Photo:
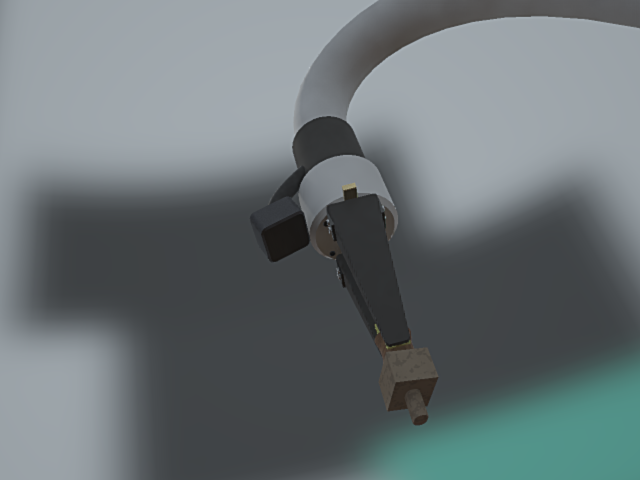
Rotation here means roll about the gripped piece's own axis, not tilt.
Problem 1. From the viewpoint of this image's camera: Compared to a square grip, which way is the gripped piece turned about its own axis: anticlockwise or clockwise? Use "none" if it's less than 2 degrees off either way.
clockwise
